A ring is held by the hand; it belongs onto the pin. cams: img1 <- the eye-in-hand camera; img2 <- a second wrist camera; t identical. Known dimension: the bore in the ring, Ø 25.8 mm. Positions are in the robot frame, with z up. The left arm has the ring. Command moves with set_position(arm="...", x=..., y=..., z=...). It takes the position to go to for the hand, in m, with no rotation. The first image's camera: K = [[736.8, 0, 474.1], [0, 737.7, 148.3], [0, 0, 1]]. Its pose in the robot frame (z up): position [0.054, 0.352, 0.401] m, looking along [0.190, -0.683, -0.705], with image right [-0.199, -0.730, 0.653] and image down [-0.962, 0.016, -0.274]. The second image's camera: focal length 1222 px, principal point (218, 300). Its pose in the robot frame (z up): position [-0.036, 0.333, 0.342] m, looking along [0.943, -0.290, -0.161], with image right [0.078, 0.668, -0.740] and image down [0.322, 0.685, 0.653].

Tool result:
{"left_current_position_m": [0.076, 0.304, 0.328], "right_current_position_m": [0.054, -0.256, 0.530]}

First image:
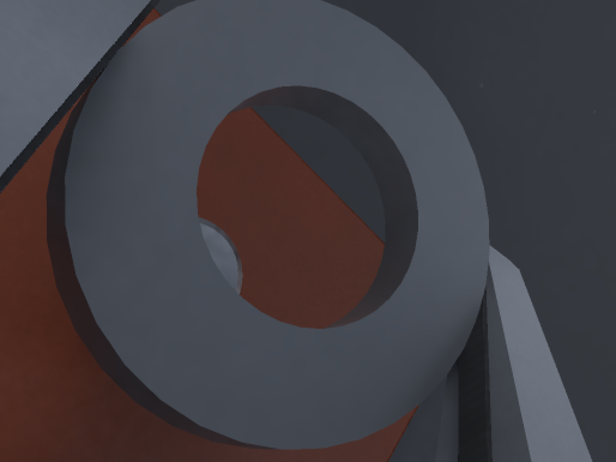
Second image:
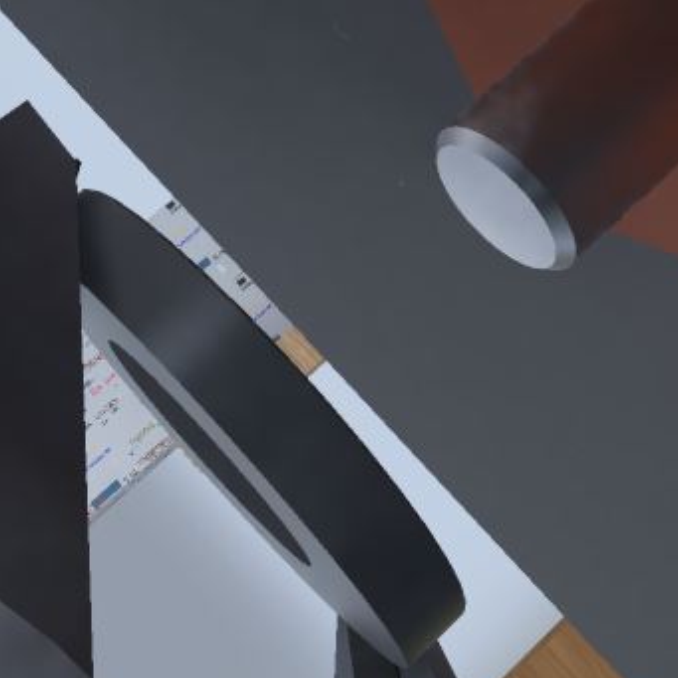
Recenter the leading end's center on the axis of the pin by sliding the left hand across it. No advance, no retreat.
set_position(arm="left", x=0.074, y=0.305, z=0.328)
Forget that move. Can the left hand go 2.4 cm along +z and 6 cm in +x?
set_position(arm="left", x=0.136, y=0.304, z=0.352)
